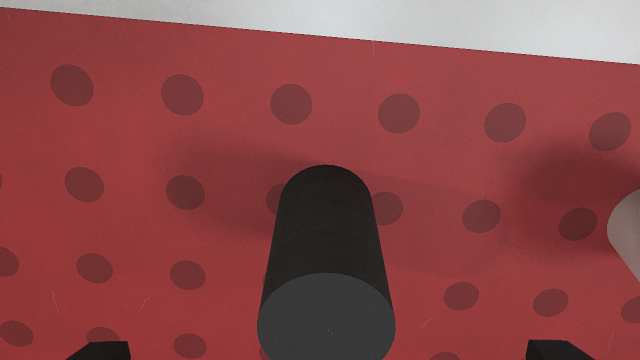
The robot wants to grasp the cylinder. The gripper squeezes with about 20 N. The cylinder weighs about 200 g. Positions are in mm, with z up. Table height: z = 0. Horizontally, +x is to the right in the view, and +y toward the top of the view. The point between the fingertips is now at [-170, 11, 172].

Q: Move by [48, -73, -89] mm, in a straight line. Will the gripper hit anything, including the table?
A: Yes.

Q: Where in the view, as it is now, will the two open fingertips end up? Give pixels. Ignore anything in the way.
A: [344, 329] and [533, 328]
